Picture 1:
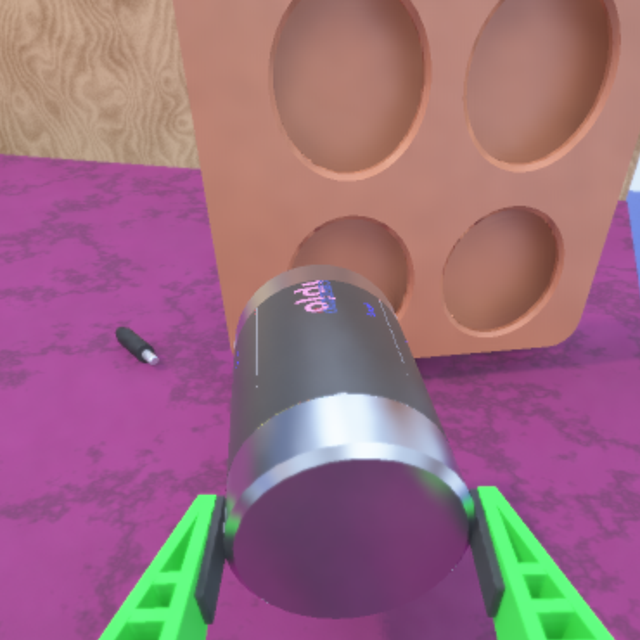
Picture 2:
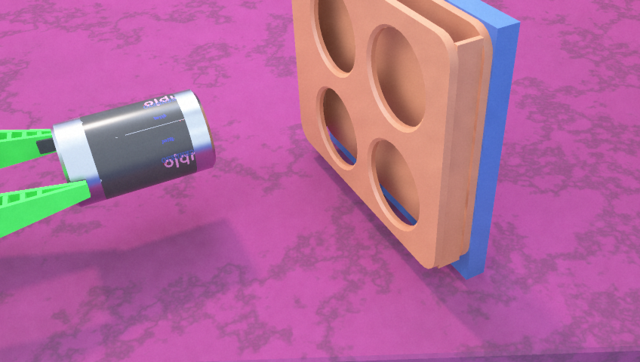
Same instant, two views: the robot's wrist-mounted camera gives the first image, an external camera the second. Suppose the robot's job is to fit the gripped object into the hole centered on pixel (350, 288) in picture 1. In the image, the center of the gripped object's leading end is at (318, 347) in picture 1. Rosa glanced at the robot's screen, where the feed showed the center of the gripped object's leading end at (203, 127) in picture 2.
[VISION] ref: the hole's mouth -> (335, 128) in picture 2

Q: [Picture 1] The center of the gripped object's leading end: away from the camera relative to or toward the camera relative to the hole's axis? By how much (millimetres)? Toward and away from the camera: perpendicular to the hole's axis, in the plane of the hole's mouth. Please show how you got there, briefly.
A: Picture 1: leading end at (318, 347), hole at (350, 288)
Picture 2: leading end at (203, 127), hole at (335, 128)
Let g be the gap along the axis, d the offset away from picture 1's camera, and s the offset to the right in picture 1
s ≈ -19.1 mm
In picture 1 it looks 12.2 mm out along the axis: 0.4 g + 0.91 d + 0.08 s = 12.2
In picture 2 it looks 83.8 mm out along the axis: 0.93 g + 0.12 d - 0.36 s = 83.8
Solving: g = 85.6 mm, d = -22.6 mm
=> 22.6 mm toward
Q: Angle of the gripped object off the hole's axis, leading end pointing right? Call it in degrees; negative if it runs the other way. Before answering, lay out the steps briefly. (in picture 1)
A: Leading end at (318, 347)
50 mm back along its center line: (333, 438)
If it were straight, that would be at (340, 437)
The difference has a component of 7.2 px left
At about 3.75 px/mm, that's 7.2 / 3.75 = 1.9 mm
Its tail end leans asin(1.9 / 50) = 2° that way, so its leading end points right
=> +2
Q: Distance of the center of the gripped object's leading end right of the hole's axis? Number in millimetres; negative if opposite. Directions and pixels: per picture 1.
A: -19.1
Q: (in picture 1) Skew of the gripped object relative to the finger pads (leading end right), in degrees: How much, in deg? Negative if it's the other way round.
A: -6
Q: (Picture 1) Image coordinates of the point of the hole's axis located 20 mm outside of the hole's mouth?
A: (357, 305)
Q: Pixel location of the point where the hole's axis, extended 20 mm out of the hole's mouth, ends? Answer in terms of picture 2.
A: (310, 137)
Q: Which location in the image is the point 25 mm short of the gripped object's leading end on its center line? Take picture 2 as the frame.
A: (166, 138)
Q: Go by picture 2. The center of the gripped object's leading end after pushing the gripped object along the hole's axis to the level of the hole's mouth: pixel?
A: (318, 93)
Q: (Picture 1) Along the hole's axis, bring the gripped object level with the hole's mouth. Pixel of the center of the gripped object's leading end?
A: (294, 255)
